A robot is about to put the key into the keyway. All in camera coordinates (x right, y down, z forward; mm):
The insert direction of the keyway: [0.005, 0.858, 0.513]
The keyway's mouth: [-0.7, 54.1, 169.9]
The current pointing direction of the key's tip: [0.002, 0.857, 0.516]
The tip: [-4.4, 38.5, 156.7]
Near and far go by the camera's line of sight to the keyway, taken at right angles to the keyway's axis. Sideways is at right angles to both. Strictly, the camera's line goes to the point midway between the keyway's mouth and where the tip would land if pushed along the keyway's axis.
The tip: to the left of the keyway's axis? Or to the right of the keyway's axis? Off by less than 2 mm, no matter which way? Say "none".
Left
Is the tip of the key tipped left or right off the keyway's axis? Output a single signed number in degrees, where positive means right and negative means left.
-0.2
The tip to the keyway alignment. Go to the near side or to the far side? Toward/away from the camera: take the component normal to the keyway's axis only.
Far side
